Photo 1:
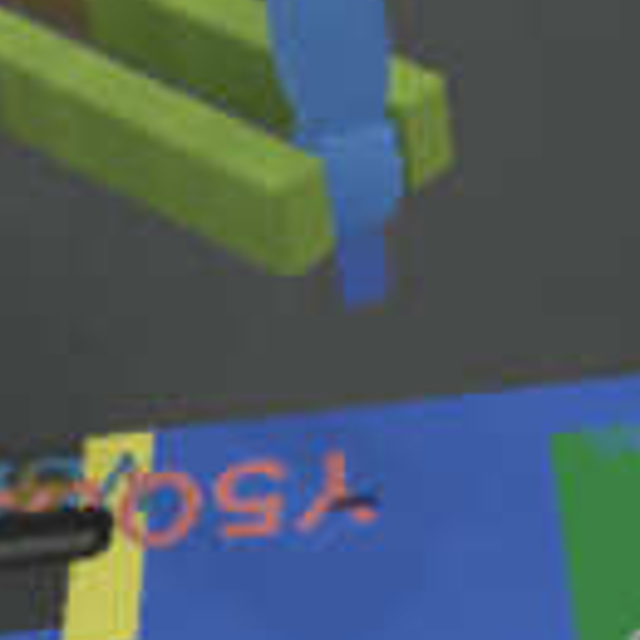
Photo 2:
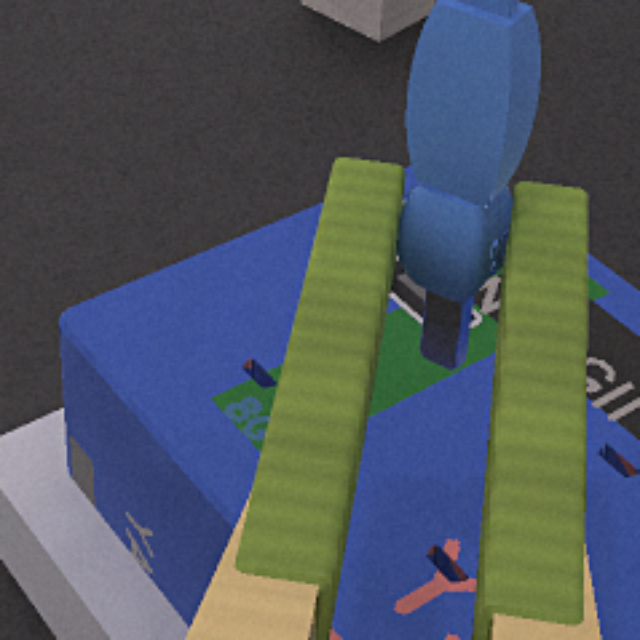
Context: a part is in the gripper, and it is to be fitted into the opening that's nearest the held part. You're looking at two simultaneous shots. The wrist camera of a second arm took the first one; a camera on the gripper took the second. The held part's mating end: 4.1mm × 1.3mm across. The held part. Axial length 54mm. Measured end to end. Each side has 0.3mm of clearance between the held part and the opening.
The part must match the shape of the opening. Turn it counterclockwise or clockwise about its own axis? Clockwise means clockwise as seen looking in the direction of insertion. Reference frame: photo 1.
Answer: Clockwise

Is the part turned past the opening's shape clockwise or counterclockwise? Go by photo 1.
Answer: counterclockwise

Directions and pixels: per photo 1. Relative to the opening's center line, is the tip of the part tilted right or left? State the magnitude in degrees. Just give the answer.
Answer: 0.0°

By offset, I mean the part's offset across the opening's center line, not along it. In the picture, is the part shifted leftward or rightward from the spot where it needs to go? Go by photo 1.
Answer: It's shifted rightward.

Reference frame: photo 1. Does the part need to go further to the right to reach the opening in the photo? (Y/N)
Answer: N
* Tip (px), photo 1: (365,298)
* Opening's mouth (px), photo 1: (351,502)
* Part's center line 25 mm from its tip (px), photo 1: (330,50)
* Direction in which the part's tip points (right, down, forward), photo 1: [0.09, 0.88, 0.47]
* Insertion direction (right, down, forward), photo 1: [0.09, 0.88, 0.47]
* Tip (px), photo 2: (439,360)
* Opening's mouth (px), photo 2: (445,565)
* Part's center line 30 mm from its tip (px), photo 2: (477,55)
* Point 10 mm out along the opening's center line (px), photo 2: (456,488)
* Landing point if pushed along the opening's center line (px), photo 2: (417,539)
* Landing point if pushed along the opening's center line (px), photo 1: (392,495)

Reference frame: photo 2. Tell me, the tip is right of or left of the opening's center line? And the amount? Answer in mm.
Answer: Left, 3 mm

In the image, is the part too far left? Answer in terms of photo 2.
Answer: Yes
